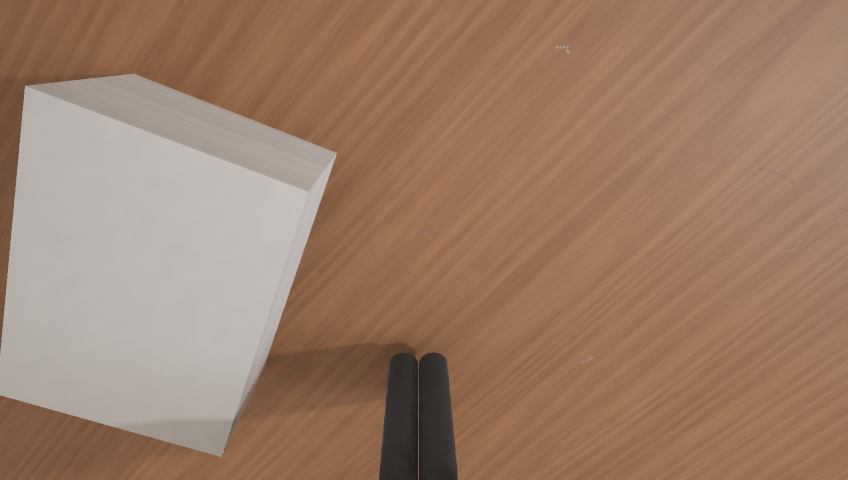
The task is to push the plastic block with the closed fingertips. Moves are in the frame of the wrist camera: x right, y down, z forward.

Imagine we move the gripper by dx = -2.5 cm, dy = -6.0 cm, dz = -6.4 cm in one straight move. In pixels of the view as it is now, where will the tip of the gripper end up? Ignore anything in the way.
(211, 42)

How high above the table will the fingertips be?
4.1 cm

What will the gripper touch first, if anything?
The plastic block
